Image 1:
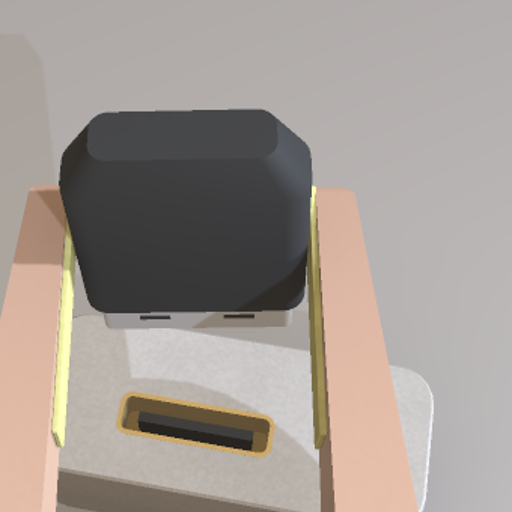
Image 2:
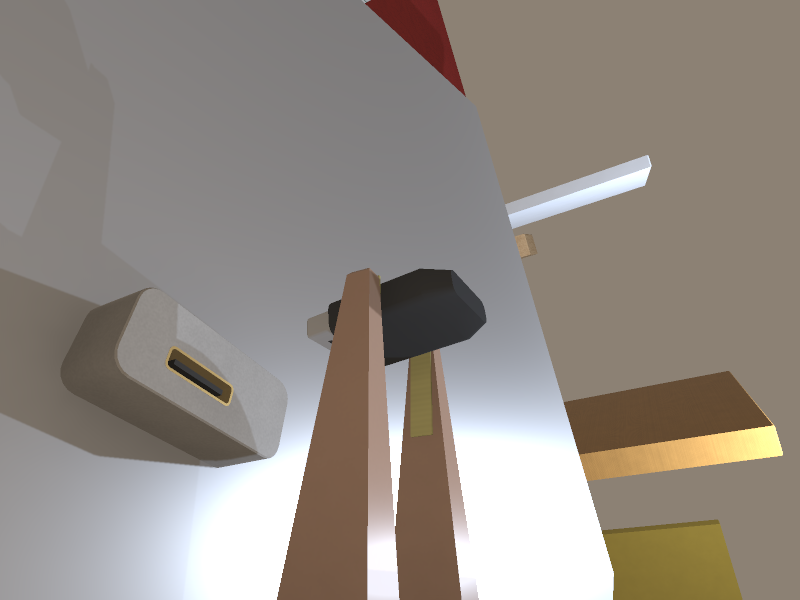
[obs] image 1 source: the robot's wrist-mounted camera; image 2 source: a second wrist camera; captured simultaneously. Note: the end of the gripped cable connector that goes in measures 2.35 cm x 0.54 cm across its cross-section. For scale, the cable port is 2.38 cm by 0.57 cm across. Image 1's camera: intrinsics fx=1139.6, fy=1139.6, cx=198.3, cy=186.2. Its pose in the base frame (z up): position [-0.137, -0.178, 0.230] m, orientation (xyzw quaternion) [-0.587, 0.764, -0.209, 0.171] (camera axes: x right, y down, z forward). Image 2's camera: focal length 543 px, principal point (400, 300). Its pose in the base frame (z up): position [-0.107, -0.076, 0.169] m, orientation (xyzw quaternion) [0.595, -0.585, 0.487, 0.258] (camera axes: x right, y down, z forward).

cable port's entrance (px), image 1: (195, 424)
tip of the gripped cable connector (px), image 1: (198, 309)
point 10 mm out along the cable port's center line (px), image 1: (194, 401)
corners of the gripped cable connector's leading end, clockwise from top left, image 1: (107, 292), (290, 290), (291, 327), (105, 330)
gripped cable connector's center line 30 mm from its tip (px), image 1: (185, 174)
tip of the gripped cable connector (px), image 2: (335, 344)
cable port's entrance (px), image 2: (201, 377)
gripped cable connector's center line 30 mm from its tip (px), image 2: (441, 307)
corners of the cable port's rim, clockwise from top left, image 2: (173, 347), (232, 387), (227, 404), (166, 365)
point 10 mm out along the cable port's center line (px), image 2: (228, 369)
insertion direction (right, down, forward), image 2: [-0.88, 0.26, 0.39]
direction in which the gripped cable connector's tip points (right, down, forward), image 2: [-0.86, 0.32, 0.39]
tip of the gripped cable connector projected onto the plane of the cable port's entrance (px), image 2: (204, 381)
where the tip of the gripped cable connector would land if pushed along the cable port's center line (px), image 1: (202, 429)
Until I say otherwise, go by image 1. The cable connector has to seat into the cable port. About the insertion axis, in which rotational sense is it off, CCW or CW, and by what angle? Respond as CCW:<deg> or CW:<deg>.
CCW:10.4
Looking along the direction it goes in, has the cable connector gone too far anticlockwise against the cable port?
Yes
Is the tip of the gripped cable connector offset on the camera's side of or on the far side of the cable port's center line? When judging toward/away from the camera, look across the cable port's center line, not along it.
camera's side
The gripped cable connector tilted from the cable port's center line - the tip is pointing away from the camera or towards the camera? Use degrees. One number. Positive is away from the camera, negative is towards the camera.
-3.2
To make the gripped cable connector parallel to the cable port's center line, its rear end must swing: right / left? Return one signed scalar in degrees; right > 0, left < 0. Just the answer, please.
1.5
